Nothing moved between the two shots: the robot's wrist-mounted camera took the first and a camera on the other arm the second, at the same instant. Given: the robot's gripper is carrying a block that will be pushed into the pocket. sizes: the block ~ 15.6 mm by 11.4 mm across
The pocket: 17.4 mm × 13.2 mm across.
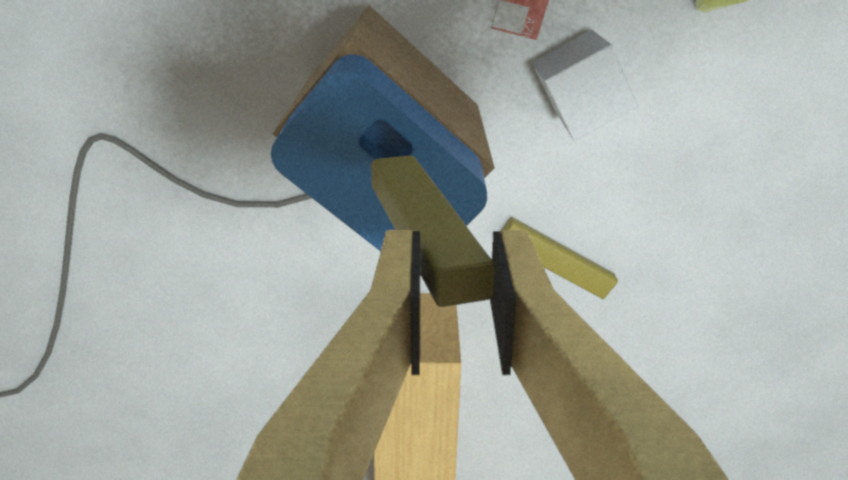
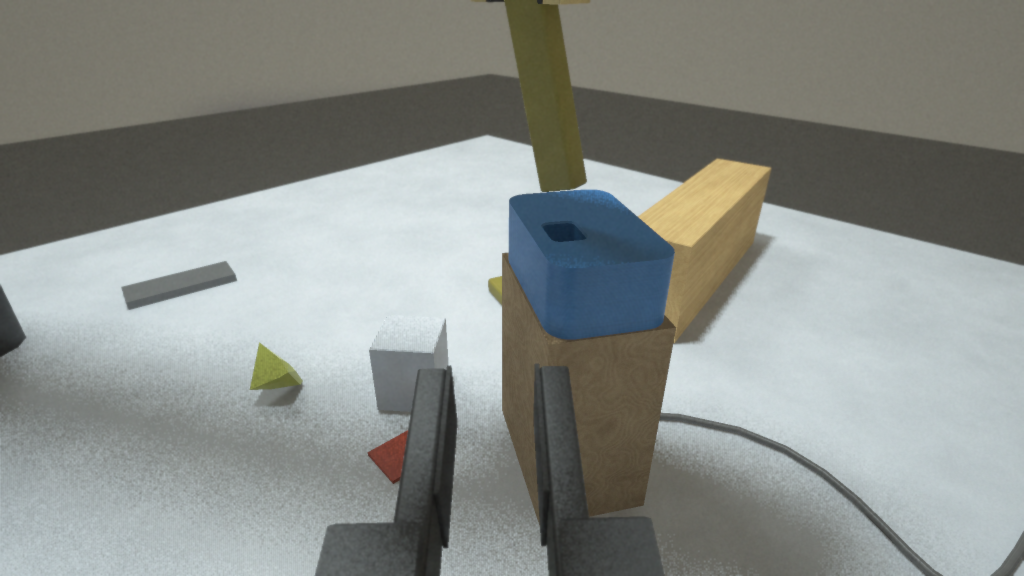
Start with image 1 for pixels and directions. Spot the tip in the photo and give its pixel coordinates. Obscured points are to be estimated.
(393, 172)
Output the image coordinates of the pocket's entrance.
(385, 146)
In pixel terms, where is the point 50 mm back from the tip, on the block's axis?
(436, 239)
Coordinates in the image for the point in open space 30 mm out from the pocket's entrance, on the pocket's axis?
(380, 176)
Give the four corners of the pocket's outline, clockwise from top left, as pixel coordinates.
(379, 116), (416, 148), (392, 174), (355, 143)
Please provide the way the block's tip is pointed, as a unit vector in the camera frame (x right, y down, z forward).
[-0.28, -0.45, 0.85]
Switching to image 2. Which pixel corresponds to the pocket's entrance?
(564, 230)
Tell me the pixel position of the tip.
(564, 187)
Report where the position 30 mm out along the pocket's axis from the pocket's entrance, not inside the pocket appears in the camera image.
(568, 152)
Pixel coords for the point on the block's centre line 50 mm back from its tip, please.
(538, 45)
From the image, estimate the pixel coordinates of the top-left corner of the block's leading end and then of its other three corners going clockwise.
(541, 192), (554, 186), (587, 182), (574, 189)
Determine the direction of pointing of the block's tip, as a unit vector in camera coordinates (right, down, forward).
[0.20, 0.93, 0.31]
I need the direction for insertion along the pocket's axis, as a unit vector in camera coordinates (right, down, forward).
[-0.01, 0.87, 0.49]
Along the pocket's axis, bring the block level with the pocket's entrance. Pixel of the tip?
(561, 225)
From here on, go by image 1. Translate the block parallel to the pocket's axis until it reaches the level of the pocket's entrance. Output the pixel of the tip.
(395, 157)
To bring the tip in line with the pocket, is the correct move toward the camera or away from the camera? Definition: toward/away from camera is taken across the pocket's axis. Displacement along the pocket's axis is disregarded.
Toward
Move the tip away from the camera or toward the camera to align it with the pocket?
Toward
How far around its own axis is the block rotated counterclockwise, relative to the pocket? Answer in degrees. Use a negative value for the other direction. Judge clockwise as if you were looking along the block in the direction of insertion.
42.1
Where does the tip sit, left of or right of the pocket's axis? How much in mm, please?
Right, 3.9 mm
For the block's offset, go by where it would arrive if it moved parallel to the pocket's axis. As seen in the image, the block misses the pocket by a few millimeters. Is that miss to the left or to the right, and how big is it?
To the right, 3.9 mm
